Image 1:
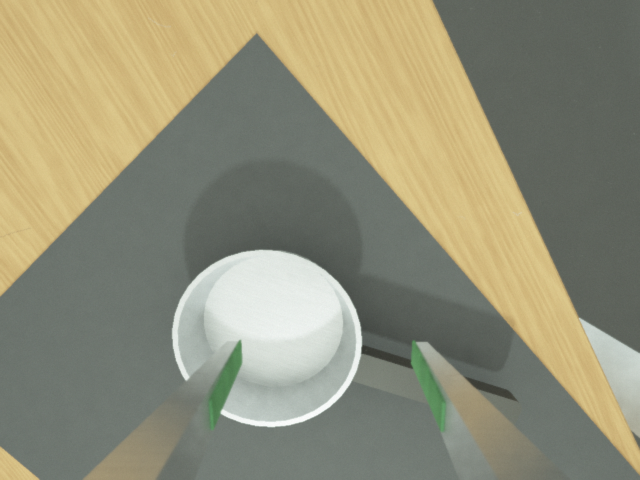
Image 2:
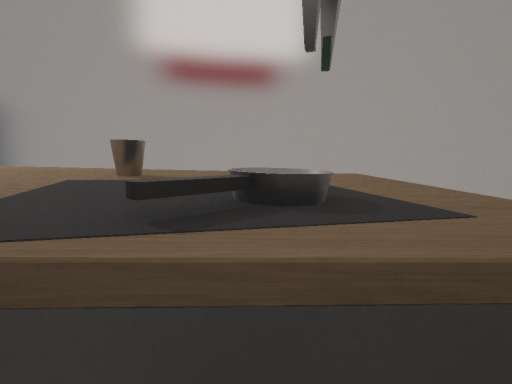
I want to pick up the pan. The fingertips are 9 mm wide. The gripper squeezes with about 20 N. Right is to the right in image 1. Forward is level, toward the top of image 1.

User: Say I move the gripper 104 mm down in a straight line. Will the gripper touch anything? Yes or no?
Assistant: No
